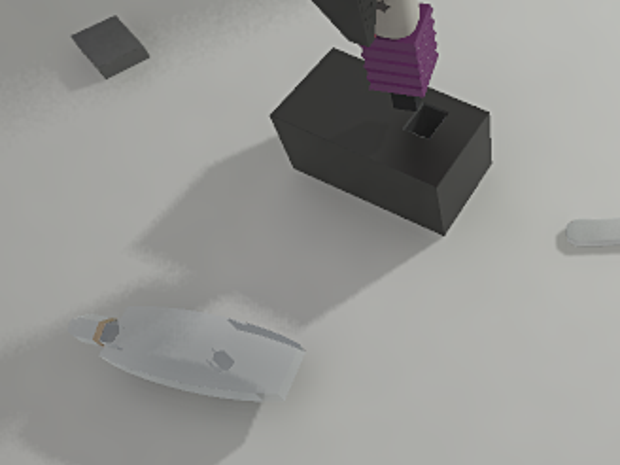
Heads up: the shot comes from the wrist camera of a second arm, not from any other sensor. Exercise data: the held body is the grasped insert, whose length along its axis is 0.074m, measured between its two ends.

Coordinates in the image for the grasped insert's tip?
(409, 98)

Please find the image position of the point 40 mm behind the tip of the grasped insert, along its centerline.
(396, 22)

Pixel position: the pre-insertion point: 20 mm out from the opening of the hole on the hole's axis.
(420, 88)

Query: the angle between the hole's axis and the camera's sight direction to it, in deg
39°

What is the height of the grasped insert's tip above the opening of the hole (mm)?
10.1 mm

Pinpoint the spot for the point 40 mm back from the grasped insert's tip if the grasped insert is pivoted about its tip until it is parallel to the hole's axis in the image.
(396, 25)

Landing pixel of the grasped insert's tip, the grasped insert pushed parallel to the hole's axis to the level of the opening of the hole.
(412, 114)

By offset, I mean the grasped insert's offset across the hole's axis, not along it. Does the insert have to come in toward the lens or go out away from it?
in

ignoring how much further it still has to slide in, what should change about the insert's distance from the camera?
make it closer

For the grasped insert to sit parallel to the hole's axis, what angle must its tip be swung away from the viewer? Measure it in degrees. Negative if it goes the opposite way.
2

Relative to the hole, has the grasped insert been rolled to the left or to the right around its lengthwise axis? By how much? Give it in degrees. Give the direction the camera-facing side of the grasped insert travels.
right, 17°

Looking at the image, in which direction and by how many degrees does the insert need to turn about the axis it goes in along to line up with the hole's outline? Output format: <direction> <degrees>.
clockwise 17

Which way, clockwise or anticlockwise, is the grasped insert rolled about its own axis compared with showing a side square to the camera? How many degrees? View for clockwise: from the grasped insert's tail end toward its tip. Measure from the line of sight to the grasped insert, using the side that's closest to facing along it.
clockwise, 23°
